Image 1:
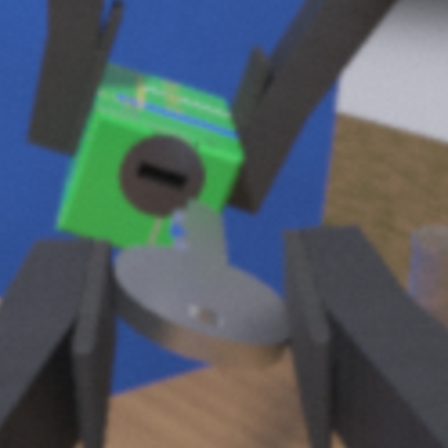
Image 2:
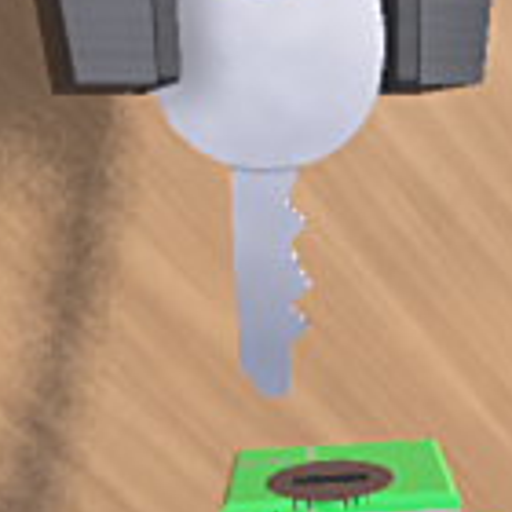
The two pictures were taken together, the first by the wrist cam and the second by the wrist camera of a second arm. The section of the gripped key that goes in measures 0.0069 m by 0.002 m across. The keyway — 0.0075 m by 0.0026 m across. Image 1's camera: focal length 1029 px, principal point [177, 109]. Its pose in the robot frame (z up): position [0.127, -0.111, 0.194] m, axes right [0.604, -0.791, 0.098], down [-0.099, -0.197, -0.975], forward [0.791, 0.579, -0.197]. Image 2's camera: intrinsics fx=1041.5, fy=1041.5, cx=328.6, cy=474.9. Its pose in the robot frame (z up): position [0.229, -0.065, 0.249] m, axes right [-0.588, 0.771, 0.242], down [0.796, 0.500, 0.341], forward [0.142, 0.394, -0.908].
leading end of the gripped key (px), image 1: [195, 207]
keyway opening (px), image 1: [161, 176]
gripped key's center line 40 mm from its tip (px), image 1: [202, 339]
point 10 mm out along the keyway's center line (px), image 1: [163, 199]
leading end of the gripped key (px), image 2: [276, 394]
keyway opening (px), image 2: [329, 479]
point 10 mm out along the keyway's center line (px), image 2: [323, 381]
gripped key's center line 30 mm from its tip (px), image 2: [265, 63]
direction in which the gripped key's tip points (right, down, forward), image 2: [0.02, 0.95, 0.31]
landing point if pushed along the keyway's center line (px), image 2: [282, 482]
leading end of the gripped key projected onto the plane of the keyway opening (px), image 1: [191, 186]
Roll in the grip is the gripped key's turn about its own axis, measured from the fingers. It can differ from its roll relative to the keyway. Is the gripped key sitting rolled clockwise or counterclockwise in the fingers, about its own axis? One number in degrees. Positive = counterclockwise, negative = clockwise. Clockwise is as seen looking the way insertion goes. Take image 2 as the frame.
-21
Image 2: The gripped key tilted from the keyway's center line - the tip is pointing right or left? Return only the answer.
left
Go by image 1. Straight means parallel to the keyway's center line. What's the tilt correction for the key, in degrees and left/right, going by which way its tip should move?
2° left
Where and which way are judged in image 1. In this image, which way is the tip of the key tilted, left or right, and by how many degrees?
Right, 2 degrees
